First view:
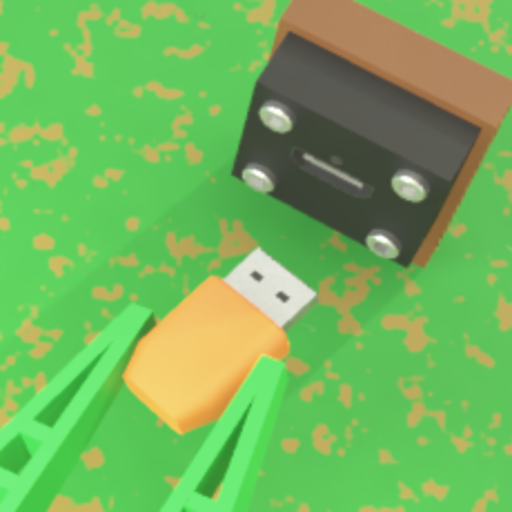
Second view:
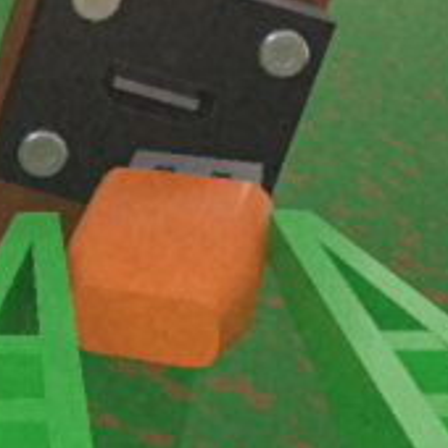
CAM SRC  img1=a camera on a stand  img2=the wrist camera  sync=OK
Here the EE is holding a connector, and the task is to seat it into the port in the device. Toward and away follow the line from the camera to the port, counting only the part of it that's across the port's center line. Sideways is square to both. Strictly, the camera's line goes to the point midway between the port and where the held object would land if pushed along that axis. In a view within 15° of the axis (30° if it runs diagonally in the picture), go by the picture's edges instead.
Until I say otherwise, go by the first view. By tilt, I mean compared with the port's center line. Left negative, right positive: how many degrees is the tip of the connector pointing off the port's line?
15°
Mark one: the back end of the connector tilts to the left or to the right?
left
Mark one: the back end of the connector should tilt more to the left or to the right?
right
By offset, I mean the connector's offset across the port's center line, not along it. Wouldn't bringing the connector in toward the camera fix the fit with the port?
Yes
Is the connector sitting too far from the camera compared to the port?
Yes
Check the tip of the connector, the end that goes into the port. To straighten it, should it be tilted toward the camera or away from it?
Away from it
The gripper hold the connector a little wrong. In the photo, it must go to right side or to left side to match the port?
Left side
